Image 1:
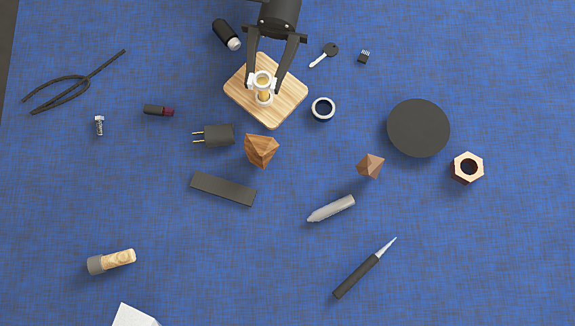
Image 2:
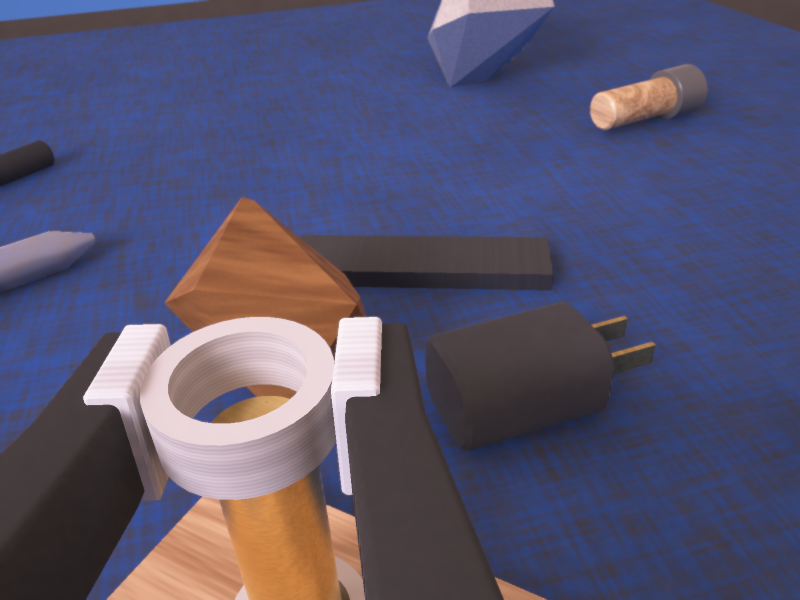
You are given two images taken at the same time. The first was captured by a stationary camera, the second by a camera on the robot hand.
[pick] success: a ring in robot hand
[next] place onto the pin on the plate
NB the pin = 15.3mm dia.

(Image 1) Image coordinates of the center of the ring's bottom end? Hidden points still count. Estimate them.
(262, 82)
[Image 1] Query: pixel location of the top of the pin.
(262, 81)
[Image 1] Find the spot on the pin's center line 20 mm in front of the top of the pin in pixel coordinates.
(261, 75)
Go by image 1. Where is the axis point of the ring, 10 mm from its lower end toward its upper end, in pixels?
(262, 79)
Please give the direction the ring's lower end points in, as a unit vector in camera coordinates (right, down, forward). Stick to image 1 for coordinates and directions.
[0.01, 0.30, 0.95]
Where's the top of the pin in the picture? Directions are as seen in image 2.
(258, 433)
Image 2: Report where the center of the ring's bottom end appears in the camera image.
(251, 428)
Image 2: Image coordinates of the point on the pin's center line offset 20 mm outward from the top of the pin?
(232, 319)
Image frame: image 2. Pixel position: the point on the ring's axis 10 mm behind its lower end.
(239, 375)
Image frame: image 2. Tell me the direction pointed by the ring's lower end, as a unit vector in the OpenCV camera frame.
[0.04, 0.82, 0.57]
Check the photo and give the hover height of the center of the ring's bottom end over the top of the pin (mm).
0.2 mm
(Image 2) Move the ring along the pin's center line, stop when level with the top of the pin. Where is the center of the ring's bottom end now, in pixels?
(251, 429)
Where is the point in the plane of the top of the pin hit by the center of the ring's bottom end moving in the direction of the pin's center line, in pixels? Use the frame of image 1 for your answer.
(262, 82)
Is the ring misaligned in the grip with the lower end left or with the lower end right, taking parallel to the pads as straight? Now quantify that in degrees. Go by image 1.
Can't tell exactly from this view: probably between 15° left and 17° right. A closer look or another angle would help.
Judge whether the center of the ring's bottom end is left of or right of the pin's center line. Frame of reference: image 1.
Right
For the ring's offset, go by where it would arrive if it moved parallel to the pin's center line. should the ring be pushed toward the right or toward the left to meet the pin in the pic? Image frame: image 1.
toward the left
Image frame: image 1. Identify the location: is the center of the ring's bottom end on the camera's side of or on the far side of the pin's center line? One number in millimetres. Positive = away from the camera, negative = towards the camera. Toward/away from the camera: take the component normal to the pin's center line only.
-1.1
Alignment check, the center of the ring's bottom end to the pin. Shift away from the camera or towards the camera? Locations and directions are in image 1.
Away
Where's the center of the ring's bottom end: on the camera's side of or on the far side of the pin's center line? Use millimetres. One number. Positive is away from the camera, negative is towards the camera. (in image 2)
1.1
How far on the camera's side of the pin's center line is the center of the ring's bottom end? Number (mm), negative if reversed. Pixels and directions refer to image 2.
-1.1
